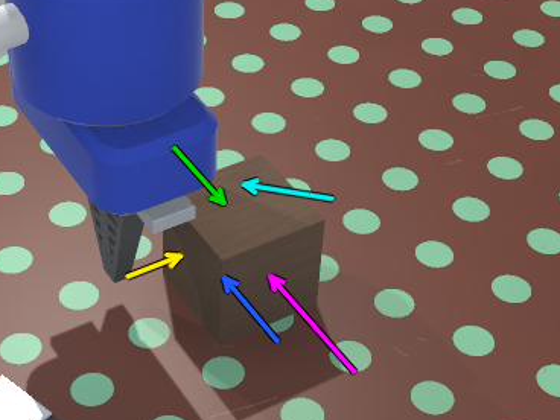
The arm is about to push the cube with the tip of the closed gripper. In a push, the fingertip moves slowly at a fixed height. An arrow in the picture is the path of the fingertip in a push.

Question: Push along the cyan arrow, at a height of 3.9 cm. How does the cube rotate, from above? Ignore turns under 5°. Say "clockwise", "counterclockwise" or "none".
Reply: counterclockwise
